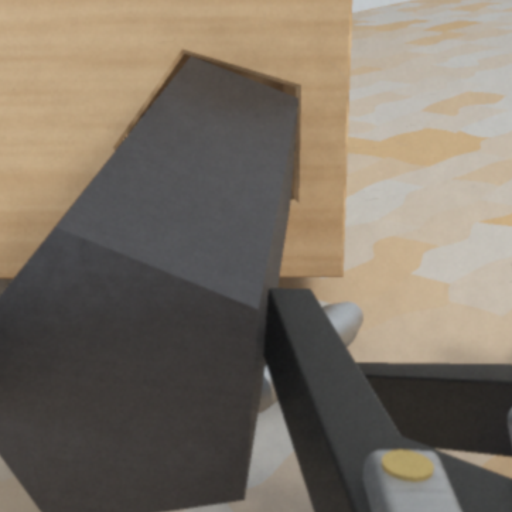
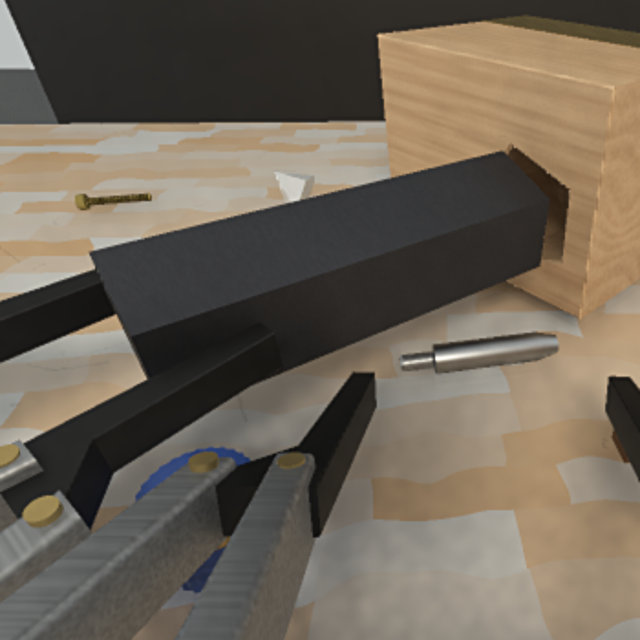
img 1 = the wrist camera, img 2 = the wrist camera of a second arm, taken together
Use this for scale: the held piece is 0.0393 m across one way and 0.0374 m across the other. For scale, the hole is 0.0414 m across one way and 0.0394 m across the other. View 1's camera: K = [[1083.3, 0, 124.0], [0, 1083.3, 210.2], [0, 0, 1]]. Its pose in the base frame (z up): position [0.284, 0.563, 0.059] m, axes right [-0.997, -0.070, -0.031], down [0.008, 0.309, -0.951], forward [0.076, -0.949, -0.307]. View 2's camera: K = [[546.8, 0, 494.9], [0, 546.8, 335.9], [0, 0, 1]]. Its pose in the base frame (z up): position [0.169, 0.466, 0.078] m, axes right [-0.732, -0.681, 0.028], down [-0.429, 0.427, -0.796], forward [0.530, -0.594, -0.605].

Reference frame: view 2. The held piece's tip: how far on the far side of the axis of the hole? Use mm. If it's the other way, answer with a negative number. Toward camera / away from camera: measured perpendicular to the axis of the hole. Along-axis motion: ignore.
-0.8
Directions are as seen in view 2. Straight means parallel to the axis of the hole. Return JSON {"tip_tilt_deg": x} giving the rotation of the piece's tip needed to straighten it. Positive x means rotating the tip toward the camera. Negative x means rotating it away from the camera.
{"tip_tilt_deg": -5}
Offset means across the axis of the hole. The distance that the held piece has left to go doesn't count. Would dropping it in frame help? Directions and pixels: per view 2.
Yes
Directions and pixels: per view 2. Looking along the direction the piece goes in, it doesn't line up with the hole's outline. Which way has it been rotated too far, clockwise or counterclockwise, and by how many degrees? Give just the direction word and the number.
clockwise 3
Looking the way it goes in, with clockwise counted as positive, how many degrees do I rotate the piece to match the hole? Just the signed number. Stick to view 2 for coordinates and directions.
-3
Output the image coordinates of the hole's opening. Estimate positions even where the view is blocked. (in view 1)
(215, 146)
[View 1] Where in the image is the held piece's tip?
(216, 148)
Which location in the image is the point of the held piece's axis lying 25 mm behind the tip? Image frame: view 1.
(202, 179)
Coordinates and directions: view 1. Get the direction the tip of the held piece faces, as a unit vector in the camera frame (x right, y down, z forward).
[0.19, -0.30, 0.94]
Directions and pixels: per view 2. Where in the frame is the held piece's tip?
(510, 213)
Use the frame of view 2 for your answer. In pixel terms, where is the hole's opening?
(523, 211)
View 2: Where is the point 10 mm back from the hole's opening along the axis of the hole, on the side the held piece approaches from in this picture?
(503, 220)
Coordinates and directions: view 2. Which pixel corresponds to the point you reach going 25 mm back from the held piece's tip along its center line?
(451, 233)
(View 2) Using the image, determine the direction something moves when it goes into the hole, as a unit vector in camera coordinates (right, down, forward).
[0.68, -0.43, 0.59]
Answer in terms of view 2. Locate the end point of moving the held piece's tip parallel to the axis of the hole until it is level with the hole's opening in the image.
(523, 208)
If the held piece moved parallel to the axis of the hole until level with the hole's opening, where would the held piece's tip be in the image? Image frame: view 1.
(216, 140)
